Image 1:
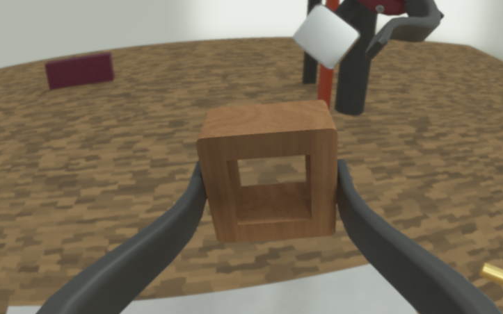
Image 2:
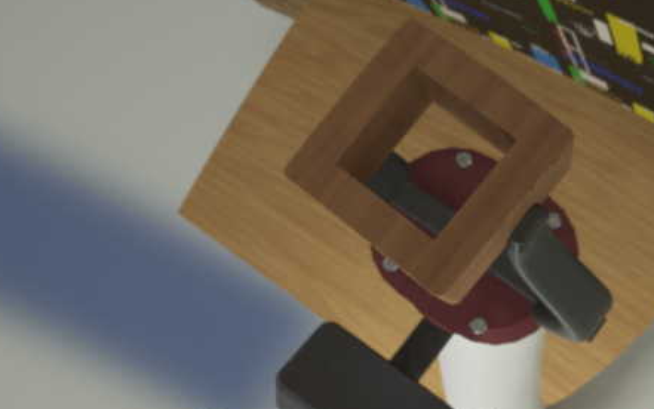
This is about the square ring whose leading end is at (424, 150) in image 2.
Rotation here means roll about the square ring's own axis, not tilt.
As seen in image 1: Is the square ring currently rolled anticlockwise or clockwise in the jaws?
Anticlockwise
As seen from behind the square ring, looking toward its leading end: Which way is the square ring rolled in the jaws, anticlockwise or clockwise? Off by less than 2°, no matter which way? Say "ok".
Anticlockwise
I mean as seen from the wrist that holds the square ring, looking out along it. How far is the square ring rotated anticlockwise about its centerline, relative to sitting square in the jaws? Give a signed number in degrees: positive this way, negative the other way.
4
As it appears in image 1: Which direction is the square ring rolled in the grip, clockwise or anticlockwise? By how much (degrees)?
4° anticlockwise
